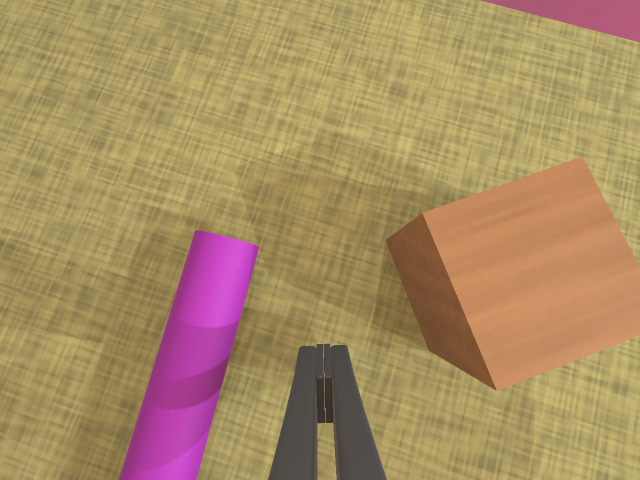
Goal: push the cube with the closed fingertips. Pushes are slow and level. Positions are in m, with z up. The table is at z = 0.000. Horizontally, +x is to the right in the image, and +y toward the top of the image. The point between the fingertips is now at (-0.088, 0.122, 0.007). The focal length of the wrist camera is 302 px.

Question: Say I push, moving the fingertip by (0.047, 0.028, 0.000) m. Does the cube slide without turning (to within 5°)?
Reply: Yes
